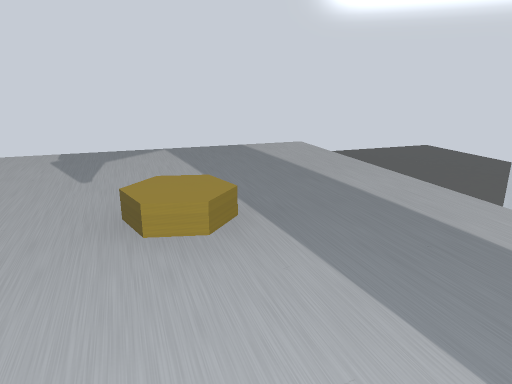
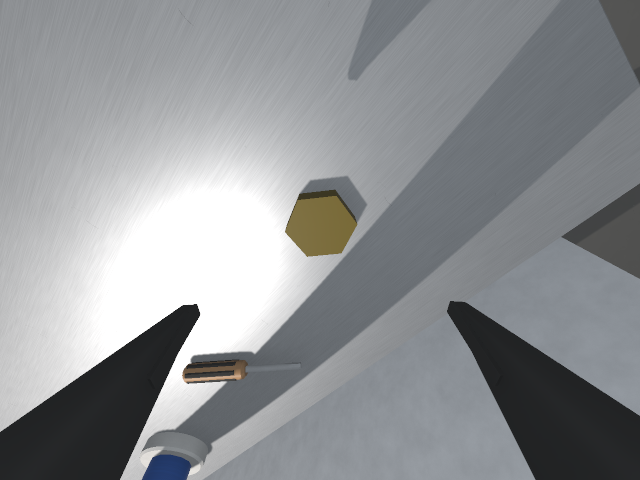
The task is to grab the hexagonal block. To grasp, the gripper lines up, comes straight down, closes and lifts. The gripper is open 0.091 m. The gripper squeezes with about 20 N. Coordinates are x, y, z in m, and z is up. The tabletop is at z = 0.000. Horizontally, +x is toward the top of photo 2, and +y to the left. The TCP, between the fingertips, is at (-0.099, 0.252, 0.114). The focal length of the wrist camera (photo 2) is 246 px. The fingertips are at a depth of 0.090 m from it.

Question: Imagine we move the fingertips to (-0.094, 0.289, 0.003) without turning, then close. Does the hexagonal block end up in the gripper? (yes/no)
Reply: no

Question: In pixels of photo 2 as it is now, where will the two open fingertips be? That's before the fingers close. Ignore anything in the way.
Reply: (212, 198) and (332, 196)

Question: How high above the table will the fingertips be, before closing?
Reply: 0.003 m

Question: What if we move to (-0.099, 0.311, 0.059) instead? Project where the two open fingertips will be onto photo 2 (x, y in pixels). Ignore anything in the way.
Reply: (137, 238) and (297, 236)

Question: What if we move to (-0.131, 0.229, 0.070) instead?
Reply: (284, 295) and (440, 293)
